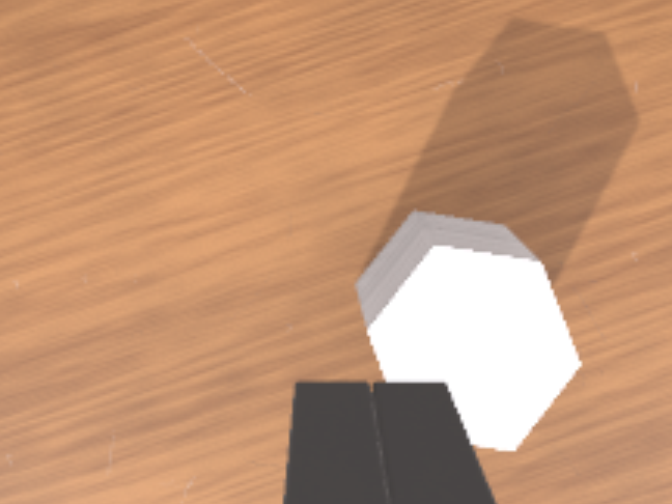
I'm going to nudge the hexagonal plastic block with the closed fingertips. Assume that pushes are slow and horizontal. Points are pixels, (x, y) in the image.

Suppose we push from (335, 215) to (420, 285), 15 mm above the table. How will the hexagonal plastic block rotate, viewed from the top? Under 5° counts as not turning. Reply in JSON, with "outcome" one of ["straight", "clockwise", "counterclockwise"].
{"outcome": "straight"}
